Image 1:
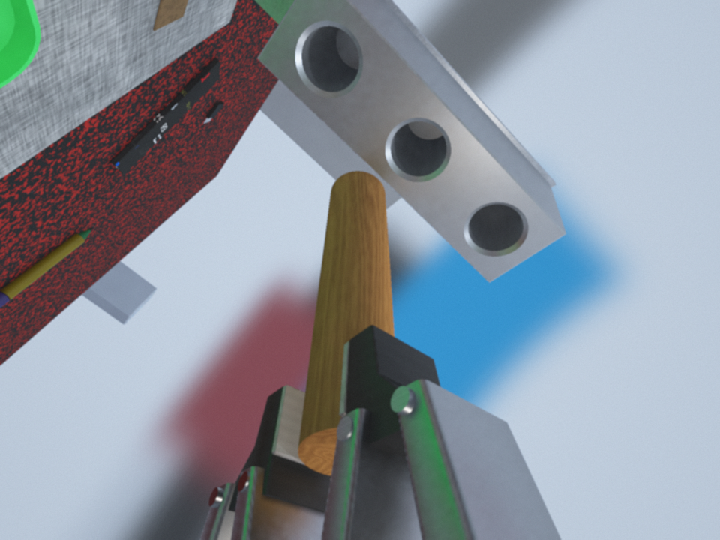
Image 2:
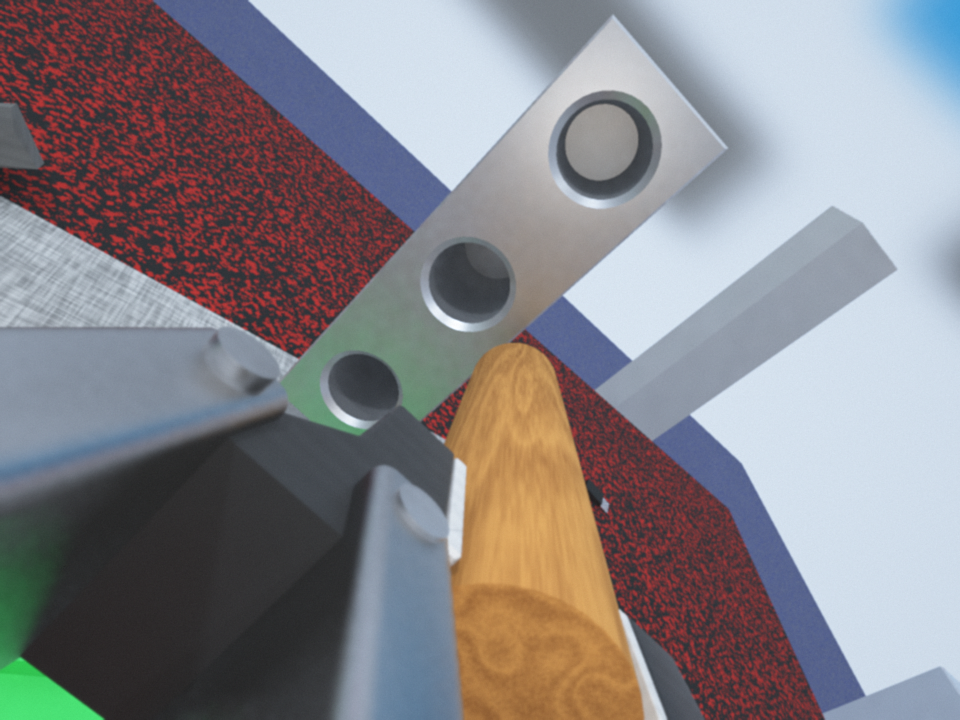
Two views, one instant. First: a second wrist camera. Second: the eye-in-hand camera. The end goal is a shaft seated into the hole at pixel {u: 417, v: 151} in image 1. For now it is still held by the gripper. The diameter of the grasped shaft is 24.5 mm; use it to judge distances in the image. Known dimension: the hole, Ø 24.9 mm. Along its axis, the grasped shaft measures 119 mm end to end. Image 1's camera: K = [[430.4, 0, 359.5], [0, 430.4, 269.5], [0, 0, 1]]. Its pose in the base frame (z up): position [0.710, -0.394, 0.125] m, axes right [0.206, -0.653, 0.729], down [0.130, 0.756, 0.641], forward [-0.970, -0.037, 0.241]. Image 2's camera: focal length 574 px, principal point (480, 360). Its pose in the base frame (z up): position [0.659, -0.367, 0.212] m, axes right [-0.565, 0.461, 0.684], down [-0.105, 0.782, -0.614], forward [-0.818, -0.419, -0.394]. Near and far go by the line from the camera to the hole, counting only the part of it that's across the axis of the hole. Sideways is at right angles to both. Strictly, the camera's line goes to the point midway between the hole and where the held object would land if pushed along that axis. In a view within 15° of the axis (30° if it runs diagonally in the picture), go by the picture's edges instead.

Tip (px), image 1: (357, 196)
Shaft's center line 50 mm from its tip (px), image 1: (355, 267)
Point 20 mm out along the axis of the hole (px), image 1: (411, 167)
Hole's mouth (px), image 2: (467, 285)
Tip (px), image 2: (513, 385)
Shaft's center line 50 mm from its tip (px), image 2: (510, 443)
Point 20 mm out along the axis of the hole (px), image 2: (452, 305)
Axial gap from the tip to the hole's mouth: 15 mm
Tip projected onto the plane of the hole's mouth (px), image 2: (519, 365)
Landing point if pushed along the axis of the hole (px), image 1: (364, 183)
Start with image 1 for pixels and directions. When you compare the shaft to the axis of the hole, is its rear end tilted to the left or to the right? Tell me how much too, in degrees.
Right, 13.3°
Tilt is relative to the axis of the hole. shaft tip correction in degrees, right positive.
13.3
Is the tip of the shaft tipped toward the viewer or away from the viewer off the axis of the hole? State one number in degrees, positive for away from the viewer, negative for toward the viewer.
-0.8
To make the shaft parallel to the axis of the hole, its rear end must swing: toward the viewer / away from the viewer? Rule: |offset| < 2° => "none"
none
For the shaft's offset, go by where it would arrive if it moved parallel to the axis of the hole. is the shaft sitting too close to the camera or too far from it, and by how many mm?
too far from the camera, 25 mm
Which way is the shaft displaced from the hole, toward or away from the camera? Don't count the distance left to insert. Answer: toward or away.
away
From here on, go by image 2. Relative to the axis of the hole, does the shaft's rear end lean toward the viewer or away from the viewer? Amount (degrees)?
Toward, 13.3°
